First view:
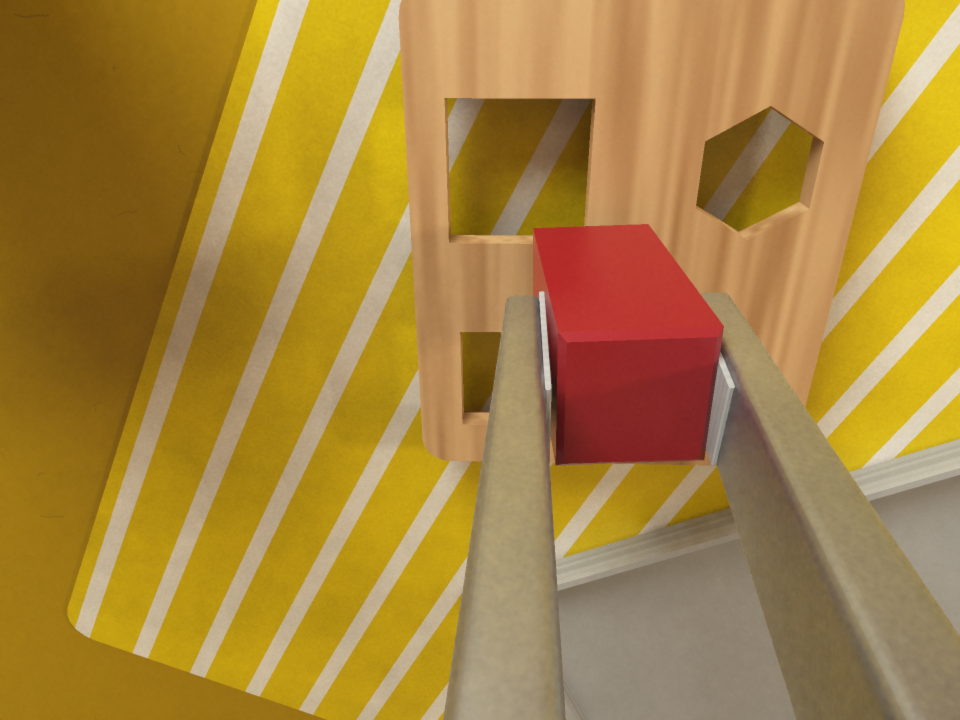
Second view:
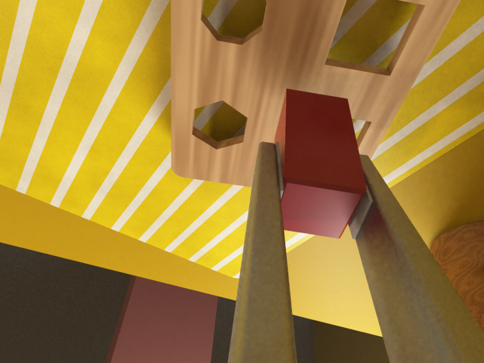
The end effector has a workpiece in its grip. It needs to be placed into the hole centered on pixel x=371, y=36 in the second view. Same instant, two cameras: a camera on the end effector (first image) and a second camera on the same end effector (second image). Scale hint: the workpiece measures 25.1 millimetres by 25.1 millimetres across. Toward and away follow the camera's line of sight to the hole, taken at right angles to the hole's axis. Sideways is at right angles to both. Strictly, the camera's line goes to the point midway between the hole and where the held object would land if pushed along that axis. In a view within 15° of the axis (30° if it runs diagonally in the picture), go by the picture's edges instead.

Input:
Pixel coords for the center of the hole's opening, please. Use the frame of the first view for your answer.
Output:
(514, 380)
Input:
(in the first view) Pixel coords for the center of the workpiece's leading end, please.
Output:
(587, 277)
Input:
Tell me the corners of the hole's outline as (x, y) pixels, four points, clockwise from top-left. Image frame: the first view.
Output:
(460, 331), (571, 333), (565, 426), (462, 424)
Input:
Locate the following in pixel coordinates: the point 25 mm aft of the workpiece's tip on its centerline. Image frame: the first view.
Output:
(606, 325)
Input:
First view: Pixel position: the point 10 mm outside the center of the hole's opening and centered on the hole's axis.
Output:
(514, 400)
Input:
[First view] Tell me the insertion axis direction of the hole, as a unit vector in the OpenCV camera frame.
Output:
[0.03, -0.47, 0.88]
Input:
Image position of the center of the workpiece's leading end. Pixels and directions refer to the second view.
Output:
(309, 117)
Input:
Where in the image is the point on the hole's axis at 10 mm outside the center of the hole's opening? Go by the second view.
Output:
(377, 48)
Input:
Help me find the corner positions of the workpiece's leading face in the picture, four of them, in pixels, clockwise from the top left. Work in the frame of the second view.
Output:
(288, 90), (343, 99), (327, 142), (278, 134)
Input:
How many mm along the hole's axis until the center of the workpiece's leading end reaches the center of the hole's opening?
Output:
11.1 mm
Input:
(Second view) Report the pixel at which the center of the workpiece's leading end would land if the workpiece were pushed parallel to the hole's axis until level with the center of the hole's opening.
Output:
(307, 103)
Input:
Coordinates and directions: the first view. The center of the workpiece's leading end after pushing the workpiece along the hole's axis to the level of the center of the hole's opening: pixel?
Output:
(583, 261)
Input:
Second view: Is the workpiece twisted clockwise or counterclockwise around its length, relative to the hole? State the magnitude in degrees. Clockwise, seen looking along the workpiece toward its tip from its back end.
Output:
1.7° counterclockwise
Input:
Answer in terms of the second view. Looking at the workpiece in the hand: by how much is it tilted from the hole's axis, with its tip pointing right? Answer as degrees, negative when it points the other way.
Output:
2.1
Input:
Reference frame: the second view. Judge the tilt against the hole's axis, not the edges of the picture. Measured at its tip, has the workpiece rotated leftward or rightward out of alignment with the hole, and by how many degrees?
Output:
Rightward, 2.1°
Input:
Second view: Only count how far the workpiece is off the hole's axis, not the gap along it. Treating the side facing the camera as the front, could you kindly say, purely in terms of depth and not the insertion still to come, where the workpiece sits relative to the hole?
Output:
Behind it
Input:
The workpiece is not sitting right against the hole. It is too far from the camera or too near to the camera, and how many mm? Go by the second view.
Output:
Too far from the camera, by 19.5 mm.
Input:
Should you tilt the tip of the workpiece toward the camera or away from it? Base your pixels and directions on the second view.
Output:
toward
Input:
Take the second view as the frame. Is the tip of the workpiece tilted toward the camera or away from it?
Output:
away
